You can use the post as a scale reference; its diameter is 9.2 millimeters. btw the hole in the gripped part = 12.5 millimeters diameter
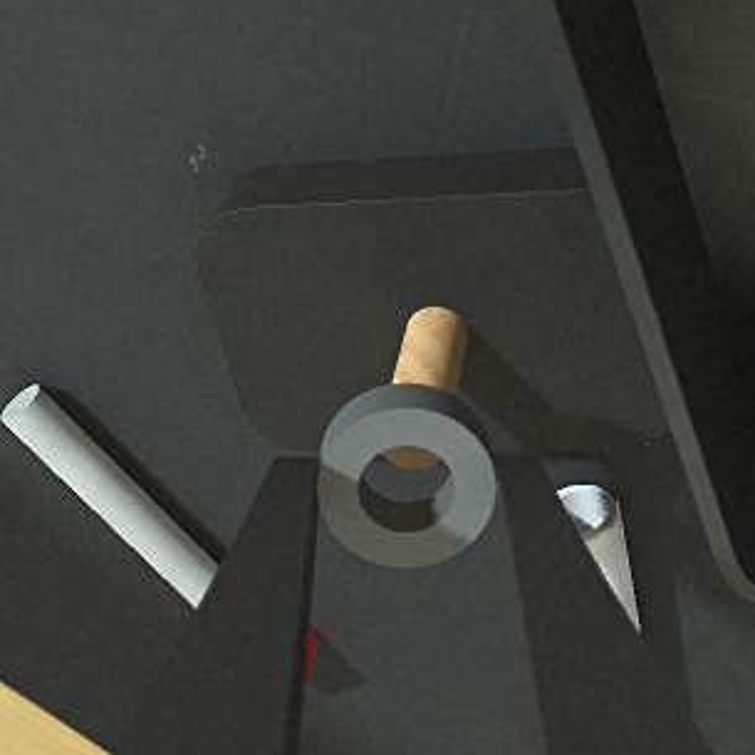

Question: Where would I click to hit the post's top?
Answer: (410, 444)

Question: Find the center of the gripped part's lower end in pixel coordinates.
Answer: (405, 460)

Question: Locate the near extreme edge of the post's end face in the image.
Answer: (416, 420)

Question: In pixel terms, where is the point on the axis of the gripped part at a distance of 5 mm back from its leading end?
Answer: (406, 478)

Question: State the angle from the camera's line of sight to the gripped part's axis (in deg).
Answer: 27°

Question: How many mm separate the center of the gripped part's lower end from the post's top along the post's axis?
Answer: 3.9 mm

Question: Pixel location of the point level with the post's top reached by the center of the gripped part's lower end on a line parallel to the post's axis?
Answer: (410, 440)

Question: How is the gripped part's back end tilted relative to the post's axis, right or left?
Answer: right

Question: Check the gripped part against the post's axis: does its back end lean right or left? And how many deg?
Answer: right, 7°

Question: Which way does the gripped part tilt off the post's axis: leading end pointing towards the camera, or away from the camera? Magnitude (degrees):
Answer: away, 19°

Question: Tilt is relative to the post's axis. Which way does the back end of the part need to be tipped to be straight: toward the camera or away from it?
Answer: The back end needs to be tipped away from the camera.

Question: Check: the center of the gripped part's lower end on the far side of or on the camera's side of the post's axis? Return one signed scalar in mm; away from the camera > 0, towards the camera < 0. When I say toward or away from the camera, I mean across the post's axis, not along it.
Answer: -0.8

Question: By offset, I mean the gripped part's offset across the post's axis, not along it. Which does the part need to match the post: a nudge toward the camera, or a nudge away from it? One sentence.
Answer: It needs a nudge away from the camera.

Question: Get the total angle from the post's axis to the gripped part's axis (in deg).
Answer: 20°
